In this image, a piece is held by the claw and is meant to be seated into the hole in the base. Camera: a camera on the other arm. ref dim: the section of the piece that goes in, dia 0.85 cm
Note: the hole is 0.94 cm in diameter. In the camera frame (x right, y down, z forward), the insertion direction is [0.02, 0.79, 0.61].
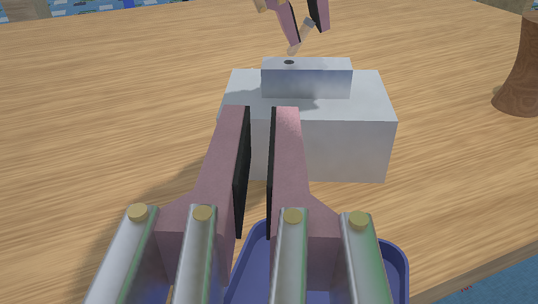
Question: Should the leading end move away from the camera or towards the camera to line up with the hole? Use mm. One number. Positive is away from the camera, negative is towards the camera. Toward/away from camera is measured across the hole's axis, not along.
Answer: -0.3
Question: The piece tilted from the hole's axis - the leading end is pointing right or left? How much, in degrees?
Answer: Left, 31.7°
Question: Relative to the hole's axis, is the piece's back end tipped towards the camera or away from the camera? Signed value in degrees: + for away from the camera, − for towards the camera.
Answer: 12.3
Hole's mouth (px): x=288, y=62
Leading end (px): x=288, y=55
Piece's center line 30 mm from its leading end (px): x=307, y=25
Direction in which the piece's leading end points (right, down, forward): [-0.52, 0.77, 0.38]
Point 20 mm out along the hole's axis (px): x=289, y=39
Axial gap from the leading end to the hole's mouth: 5.8 mm
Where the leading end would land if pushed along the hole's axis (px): x=288, y=61
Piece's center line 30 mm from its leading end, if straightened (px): x=289, y=21
